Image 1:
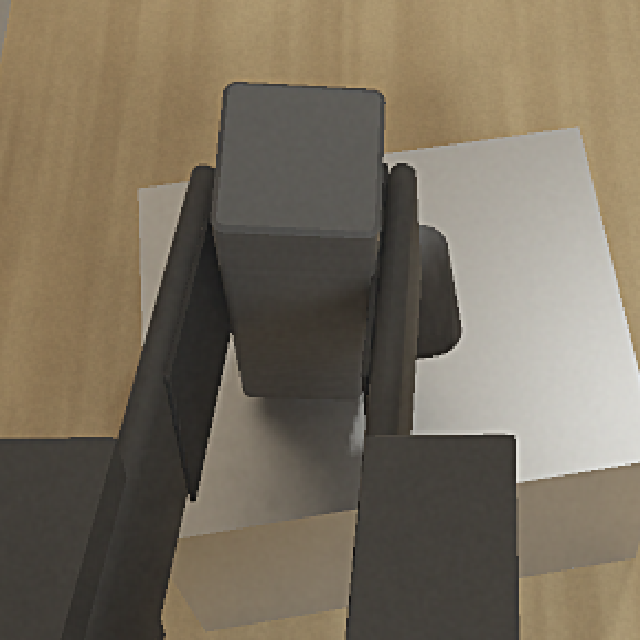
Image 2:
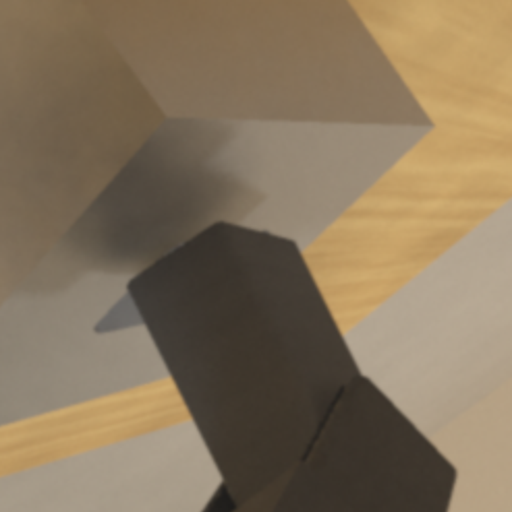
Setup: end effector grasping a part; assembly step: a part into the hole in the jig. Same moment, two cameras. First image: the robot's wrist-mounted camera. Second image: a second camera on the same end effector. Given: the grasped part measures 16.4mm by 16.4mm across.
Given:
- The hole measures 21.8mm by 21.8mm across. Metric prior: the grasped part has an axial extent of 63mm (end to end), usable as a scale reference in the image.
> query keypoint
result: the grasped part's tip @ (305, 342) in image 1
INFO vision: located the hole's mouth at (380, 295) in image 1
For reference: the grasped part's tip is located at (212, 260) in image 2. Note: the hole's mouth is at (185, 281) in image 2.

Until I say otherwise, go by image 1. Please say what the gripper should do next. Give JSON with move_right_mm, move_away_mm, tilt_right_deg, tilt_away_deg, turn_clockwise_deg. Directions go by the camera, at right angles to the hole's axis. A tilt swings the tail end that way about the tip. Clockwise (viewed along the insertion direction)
{"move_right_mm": 11.6, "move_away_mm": 6.5, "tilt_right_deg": -4, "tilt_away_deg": 10, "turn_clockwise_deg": -9}
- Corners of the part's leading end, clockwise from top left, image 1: (254, 288), (363, 292), (358, 397), (246, 394)
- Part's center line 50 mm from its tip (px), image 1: (301, 206)
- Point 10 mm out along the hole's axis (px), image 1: (375, 262)
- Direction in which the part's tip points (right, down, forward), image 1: [-0.12, 0.42, 0.90]
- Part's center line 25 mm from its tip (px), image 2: (299, 433)
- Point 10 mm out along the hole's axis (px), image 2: (230, 340)
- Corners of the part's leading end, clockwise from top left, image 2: (126, 282), (218, 220), (292, 239), (206, 294)
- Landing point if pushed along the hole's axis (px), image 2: (195, 237)
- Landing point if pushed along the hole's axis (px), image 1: (308, 352)
